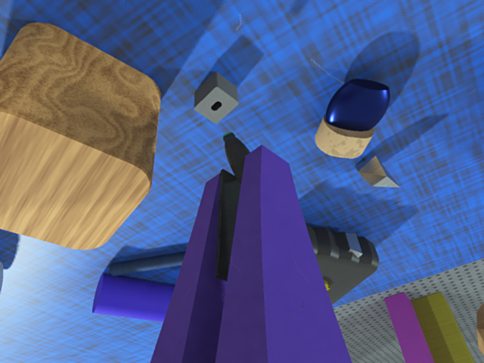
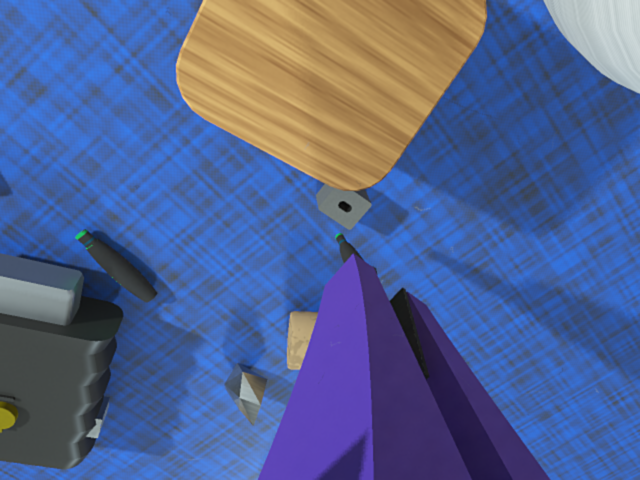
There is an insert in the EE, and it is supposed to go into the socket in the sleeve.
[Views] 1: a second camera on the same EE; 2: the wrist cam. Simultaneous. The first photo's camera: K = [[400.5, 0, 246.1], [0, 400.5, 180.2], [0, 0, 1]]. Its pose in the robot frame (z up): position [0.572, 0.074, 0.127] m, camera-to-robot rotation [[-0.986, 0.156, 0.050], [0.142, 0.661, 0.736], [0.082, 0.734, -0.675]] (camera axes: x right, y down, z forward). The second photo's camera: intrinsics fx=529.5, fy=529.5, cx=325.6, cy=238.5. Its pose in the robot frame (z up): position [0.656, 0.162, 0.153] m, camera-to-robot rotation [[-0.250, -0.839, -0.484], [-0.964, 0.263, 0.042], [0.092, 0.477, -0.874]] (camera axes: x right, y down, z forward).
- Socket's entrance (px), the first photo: [216, 106]
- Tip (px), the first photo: [228, 136]
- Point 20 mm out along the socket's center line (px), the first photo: [218, 143]
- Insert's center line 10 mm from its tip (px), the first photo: [235, 150]
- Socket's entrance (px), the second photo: [345, 206]
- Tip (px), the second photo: [340, 238]
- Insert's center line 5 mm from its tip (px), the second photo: [346, 249]
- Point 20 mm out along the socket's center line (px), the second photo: [354, 238]
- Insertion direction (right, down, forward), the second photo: [-0.09, -0.48, 0.87]
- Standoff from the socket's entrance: 12.8 mm
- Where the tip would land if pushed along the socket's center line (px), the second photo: [335, 218]
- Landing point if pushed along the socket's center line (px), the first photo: [226, 113]
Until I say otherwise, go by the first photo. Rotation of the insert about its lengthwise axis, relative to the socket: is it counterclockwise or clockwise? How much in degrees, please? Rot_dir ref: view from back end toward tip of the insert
Clockwise, 28°
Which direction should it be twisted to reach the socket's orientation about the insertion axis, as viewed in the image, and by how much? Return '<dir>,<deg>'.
counterclockwise,28
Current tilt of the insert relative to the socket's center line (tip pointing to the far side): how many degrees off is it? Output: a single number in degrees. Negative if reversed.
12
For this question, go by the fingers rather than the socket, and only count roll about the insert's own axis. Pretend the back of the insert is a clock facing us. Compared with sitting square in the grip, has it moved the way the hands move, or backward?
It has moved the way the hands move, 28°.
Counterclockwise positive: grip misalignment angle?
-28°
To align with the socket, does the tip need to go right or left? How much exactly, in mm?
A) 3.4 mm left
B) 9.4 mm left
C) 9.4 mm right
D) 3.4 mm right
A
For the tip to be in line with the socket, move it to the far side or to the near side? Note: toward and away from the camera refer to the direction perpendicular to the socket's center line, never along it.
Near side
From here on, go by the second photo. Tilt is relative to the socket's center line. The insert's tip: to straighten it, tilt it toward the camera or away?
Away, by 13°.
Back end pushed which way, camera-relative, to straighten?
Toward the camera.
